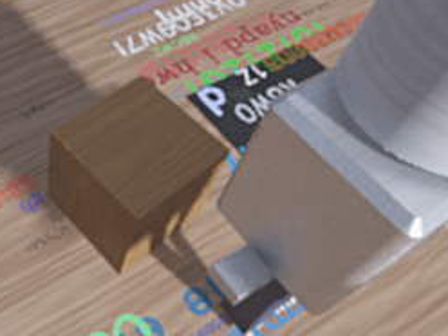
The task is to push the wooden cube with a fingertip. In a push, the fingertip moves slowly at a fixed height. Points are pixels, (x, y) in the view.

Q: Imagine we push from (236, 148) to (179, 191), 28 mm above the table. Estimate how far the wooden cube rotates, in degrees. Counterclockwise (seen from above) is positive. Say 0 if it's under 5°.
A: -23
